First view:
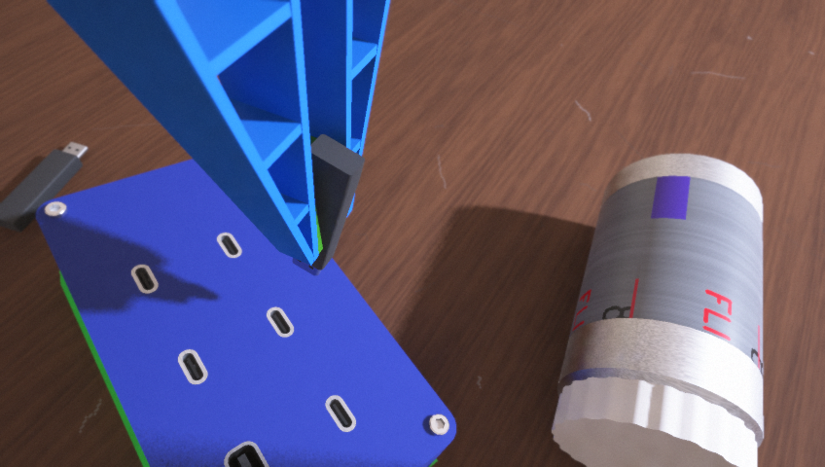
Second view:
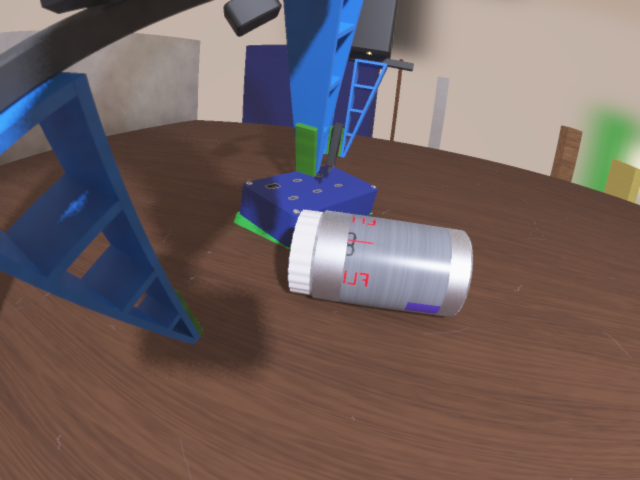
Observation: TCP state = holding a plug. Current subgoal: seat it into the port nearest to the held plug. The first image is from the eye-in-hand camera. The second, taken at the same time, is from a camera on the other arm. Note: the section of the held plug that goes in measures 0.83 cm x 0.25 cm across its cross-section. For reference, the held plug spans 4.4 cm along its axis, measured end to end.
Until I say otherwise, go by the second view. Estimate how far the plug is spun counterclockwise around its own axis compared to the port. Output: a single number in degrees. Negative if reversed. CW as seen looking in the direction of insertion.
27
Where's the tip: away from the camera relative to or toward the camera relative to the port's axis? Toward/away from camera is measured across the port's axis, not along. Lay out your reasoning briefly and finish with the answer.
The second view: tip at (329, 171), port at (317, 191)
The first view: tip at (306, 266), port at (280, 321)
Let g be the gap along the axis, d the offset away from the second view's camera, and s the offset to the right in the second view
s ≈ 6.1 mm
In the second view it looks 19.6 mm out along the axis: 0.92 g + 0.39 d = 19.6
In the first view it looks 6.0 mm across the axis (right is positive): -0.92 d + 0.4 s = 6.0
Solving: g = 22.9 mm, d = -3.9 mm
Final answer: toward
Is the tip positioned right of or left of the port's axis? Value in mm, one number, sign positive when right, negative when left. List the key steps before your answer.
Tip at (329, 171), port at (317, 191)
Gap along the axis ≈ 22.9 mm
Pushed straight in, it lands at (323, 194)
Its miss has a component of 6.7 px right
Scale that way ≈ 1.09 px/mm
Offset = 6.7 / 1.09 = 6.1 mm
Final answer: 6.1
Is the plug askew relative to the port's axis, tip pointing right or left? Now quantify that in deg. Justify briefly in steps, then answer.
Tip at (329, 171)
30 mm back along its center line: (335, 139)
If it were straight, that would be at (336, 139)
The difference has a component of 0.9 px left
At about 1.18 px/mm, that's 0.9 / 1.18 = 0.8 mm
Its back end leans asin(0.8 / 30) = 2° that way, so its tip points right
Final answer: right, 2°
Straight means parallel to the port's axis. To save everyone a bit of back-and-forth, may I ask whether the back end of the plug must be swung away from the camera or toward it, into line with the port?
Away
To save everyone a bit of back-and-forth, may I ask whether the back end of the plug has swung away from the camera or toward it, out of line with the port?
Toward
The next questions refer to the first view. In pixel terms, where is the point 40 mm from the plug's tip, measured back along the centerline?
(333, 166)
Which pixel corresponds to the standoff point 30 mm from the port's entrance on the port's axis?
(283, 263)
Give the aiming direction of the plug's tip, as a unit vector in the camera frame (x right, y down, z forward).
[-0.30, 0.57, 0.76]
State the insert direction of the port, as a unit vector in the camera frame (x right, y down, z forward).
[-0.22, 0.62, 0.75]
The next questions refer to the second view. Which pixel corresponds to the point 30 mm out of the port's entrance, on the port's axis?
(324, 160)
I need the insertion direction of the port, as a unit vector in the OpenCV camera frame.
[-0.21, 0.83, 0.51]
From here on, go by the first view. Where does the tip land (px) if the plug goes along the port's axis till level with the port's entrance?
(301, 310)
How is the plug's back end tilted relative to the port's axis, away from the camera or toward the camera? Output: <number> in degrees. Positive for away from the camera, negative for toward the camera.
-3
